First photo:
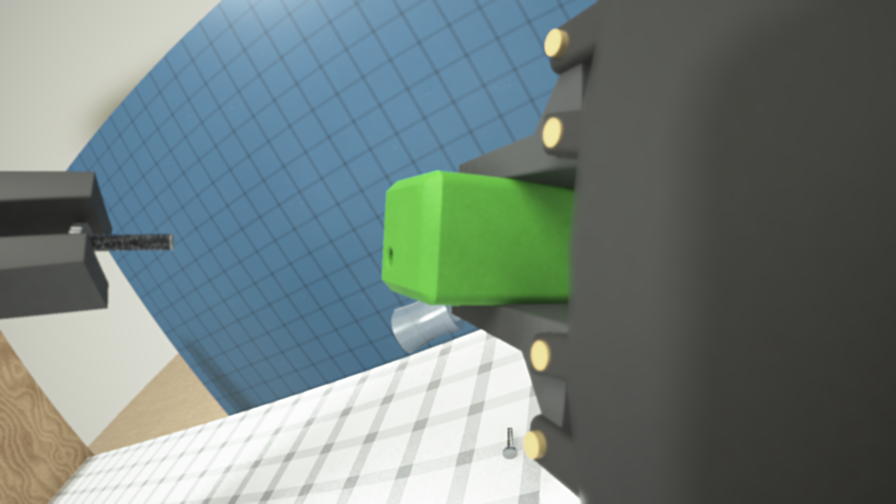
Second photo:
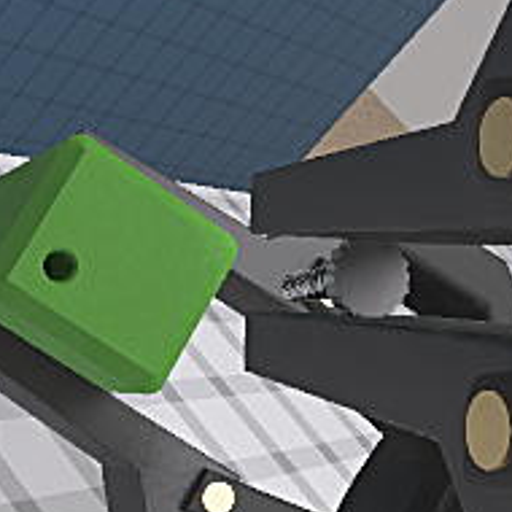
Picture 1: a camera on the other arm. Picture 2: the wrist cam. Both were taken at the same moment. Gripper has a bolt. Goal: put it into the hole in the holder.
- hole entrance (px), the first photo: (389, 257)
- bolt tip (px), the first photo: (172, 241)
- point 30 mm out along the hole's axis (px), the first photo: (244, 252)
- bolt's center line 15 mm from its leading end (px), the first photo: (92, 242)
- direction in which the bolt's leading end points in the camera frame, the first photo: [0.94, -0.01, 0.34]
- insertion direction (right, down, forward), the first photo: [0.91, 0.04, 0.41]
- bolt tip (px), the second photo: (294, 287)
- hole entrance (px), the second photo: (59, 266)
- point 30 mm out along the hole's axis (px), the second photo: (140, 245)
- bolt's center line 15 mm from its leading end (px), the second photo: (356, 279)
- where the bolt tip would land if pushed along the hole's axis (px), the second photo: (145, 305)
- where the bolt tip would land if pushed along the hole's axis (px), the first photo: (409, 251)
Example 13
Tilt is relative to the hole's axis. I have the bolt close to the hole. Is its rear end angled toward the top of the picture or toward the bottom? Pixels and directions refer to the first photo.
Bottom
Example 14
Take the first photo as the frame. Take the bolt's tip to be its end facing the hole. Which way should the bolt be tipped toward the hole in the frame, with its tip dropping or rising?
dropping
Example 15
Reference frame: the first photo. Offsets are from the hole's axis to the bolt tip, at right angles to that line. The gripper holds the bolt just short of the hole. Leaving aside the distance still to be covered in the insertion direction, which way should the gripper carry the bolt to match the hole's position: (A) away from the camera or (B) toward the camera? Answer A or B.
A
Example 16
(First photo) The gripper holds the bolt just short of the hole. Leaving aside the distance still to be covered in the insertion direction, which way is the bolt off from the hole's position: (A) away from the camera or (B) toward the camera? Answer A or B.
B
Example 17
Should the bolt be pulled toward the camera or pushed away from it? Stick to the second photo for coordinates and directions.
pulled
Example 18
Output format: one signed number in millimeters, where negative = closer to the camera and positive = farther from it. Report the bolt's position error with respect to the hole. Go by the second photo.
10
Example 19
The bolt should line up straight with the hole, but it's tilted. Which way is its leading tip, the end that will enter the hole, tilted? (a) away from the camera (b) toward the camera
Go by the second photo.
a
